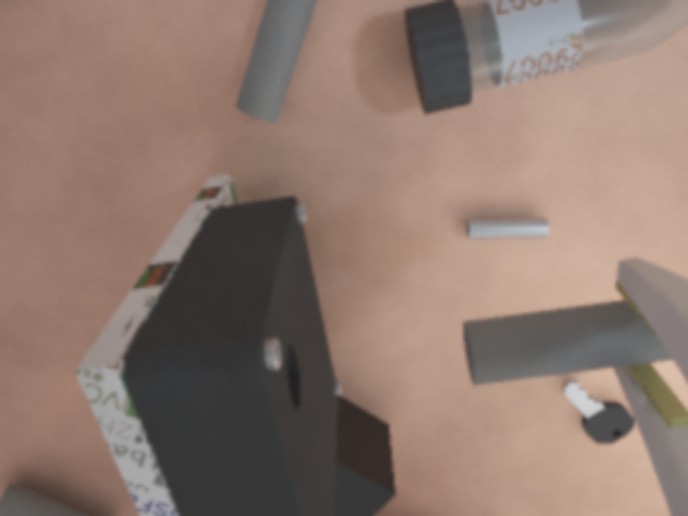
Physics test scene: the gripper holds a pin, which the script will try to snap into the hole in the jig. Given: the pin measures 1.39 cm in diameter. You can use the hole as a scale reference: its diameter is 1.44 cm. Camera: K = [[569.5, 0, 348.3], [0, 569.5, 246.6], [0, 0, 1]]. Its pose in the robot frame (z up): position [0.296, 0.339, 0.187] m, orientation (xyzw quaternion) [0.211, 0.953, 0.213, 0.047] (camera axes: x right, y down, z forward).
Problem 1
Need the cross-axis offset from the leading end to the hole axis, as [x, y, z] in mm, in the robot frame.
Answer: [0.0, 0.0, -0.1]
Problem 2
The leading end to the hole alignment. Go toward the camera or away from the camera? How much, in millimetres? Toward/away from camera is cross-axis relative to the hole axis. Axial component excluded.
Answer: Unclear from this view: somewhere between 10.0 mm toward and 2.0 mm away. I'd look again from closer, or from another side.
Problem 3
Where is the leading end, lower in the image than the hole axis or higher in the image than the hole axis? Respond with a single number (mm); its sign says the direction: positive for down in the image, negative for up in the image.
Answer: 0.0
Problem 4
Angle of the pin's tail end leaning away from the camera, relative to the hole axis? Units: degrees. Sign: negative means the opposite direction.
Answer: 0
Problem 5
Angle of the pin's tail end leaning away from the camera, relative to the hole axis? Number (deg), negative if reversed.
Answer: 0
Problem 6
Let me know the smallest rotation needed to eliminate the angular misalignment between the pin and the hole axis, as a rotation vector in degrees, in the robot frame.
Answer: [0, 0, 0]
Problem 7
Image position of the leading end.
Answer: [468, 353]
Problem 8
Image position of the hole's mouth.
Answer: [294, 375]
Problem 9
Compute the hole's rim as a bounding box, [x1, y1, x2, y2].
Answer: [286, 343, 300, 409]
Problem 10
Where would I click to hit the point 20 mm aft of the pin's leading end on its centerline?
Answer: [562, 340]
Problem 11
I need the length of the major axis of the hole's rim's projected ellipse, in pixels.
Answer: 66
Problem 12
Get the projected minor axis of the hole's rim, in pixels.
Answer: 12
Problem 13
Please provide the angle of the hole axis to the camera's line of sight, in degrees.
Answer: 79
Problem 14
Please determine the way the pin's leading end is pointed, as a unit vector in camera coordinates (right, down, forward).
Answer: [-0.99, 0.14, 0.07]
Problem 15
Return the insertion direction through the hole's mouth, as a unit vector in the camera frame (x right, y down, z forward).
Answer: [-0.99, 0.14, 0.07]
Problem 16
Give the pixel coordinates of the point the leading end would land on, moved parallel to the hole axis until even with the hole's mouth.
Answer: [293, 375]
